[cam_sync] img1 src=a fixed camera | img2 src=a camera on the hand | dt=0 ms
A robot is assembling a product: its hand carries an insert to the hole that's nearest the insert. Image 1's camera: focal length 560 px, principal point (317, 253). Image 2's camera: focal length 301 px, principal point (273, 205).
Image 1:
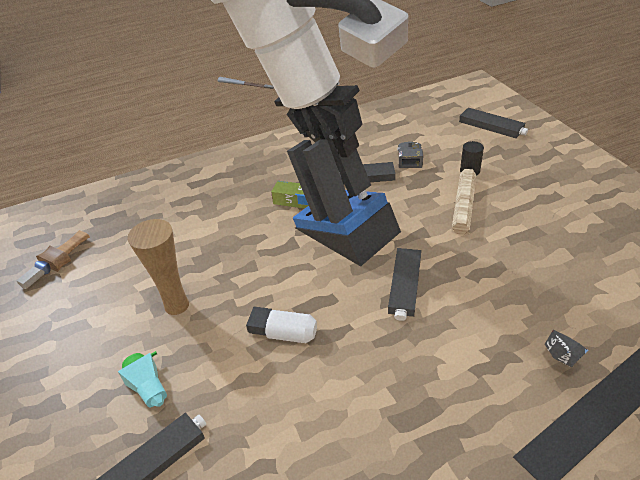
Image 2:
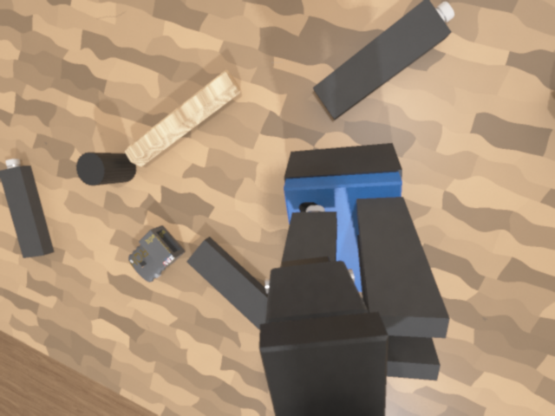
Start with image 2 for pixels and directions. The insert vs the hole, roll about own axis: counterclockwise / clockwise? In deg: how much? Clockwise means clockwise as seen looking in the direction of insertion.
0.0°

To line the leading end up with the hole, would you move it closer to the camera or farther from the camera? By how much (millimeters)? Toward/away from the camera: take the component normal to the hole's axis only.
farther, 1 mm

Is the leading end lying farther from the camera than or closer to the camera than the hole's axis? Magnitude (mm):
closer, 1 mm

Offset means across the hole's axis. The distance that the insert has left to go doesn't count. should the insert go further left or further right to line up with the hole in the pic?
further left

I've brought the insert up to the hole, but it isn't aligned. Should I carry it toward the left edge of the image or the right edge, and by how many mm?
The left edge, 4 mm

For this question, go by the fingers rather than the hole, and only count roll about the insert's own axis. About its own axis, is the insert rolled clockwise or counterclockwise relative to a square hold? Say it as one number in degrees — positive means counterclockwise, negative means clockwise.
-0.2

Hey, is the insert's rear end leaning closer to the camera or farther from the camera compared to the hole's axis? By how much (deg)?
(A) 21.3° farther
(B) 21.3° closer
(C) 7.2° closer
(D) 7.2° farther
D

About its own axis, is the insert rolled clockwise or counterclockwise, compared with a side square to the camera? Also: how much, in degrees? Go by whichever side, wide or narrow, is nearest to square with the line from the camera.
counterclockwise, 10.6°
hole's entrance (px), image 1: (366, 197)
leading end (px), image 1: (363, 197)
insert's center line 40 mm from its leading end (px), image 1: (347, 159)
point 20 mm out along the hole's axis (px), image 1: (360, 179)
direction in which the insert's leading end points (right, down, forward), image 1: [0.40, 0.86, 0.33]
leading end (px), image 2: (315, 210)
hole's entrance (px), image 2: (308, 208)
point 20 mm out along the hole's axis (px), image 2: (305, 229)
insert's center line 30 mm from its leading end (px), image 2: (310, 251)
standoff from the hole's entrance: 3 mm
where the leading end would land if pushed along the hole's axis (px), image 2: (316, 207)
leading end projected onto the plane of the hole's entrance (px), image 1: (364, 199)

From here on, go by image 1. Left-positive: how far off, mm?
3 mm

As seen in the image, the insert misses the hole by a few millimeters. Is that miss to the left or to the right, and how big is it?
To the left, 3 mm
